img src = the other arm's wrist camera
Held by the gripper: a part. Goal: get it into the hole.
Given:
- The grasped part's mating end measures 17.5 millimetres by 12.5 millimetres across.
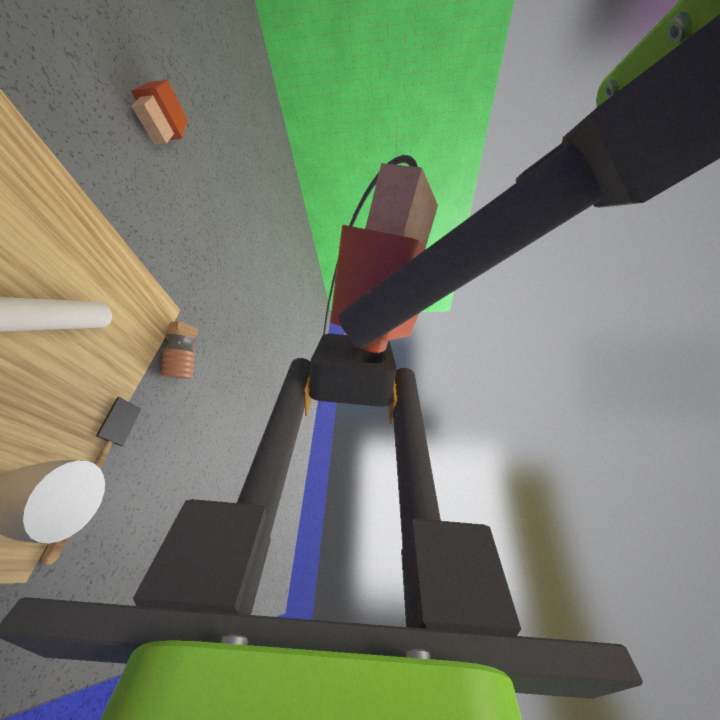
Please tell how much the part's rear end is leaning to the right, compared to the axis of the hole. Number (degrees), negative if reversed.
8.8
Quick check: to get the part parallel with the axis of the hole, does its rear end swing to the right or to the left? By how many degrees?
Left, 8.8 degrees
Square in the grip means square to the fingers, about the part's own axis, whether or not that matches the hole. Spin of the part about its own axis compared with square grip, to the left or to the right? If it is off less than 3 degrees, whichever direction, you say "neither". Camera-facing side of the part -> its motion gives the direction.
Left
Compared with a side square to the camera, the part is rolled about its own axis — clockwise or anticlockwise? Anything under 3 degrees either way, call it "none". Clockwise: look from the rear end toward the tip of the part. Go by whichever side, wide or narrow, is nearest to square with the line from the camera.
Clockwise
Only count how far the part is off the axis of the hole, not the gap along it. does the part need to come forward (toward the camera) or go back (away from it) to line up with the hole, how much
back, 4 mm
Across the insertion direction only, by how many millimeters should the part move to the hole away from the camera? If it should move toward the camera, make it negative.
+4 mm
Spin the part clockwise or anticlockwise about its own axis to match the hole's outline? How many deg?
Anticlockwise, 24.2 degrees
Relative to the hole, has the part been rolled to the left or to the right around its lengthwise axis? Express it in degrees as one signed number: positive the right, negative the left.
-24.2
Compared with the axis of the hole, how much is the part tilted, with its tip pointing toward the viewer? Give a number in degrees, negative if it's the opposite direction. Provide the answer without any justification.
6.8
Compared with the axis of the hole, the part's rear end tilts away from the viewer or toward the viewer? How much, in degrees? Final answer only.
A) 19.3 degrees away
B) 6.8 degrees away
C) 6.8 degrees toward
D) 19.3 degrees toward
B
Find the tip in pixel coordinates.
[369, 347]
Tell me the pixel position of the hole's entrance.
[368, 354]
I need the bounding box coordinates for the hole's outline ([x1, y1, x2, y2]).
[351, 347, 385, 362]
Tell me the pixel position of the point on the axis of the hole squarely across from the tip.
[369, 345]
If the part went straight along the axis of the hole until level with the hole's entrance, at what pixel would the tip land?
[367, 357]
